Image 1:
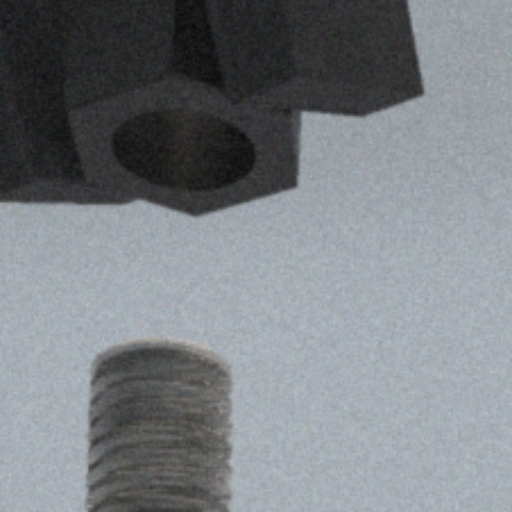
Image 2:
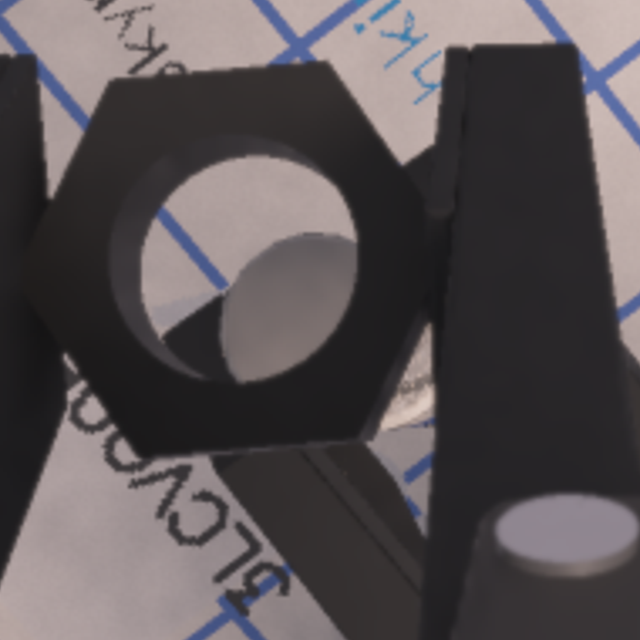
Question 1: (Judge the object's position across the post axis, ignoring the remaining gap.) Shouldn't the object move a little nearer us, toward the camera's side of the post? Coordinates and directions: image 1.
Yes
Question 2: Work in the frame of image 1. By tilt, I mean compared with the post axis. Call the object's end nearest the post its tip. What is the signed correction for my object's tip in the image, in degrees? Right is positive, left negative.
3°
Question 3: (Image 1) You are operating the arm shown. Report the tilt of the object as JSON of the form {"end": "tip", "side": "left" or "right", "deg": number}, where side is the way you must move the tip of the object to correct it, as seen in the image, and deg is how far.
{"end": "tip", "side": "right", "deg": 3}
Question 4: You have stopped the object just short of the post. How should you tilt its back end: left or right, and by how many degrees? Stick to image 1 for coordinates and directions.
Left, 3°
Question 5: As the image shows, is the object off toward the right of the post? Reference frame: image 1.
Yes
